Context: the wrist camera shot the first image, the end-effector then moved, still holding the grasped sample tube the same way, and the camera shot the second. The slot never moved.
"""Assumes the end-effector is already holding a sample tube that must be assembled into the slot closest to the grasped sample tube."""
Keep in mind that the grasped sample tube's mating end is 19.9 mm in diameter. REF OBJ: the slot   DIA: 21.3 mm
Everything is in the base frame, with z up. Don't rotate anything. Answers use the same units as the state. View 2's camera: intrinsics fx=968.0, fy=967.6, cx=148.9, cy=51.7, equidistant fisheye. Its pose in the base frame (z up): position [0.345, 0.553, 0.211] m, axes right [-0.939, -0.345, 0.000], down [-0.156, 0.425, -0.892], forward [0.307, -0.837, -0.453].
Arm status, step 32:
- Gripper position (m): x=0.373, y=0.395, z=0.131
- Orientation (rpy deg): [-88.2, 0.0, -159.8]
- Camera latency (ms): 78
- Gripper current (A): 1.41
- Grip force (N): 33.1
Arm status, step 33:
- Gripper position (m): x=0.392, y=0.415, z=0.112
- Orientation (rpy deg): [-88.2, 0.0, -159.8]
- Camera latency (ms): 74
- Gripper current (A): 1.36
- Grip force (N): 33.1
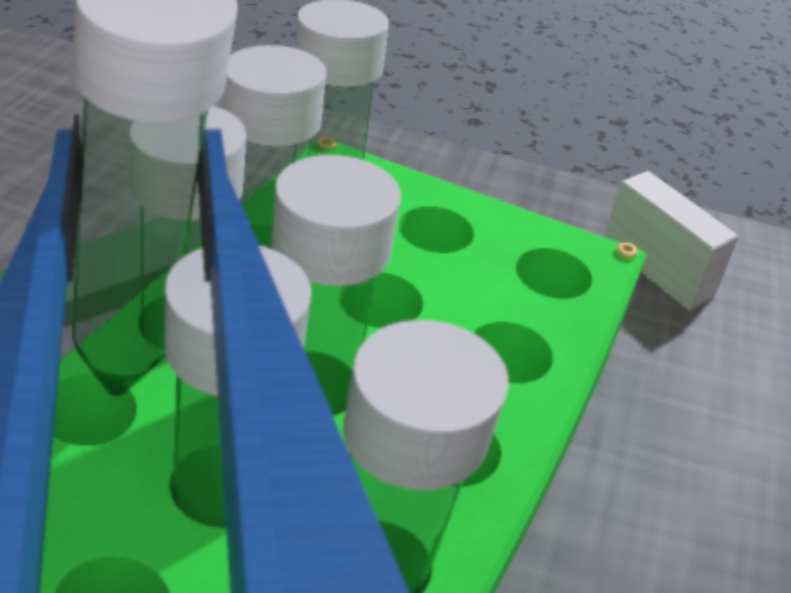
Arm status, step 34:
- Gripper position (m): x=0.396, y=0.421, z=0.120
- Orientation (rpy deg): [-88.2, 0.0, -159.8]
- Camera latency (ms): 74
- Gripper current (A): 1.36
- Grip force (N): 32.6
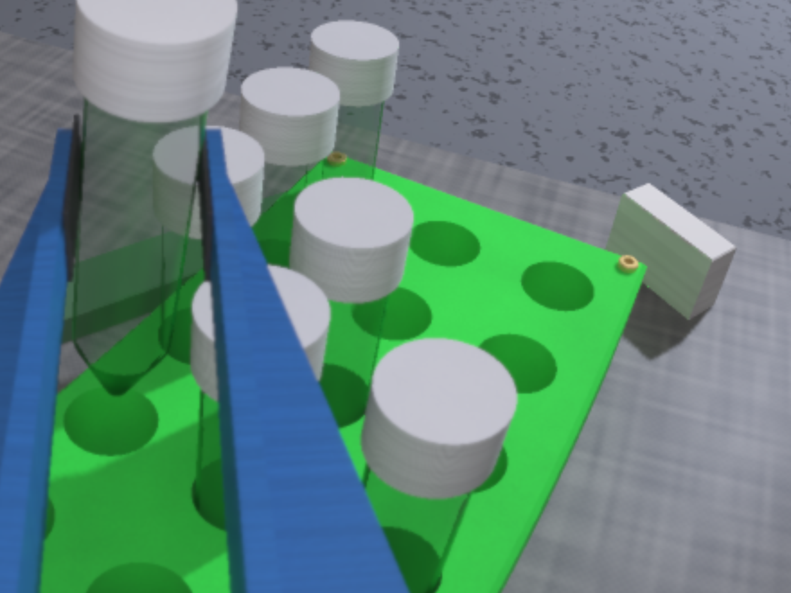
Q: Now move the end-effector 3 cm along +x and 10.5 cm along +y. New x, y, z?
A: x=0.426, y=0.526, z=0.120
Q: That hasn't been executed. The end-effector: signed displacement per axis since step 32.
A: x=0.023, y=0.026, z=-0.011
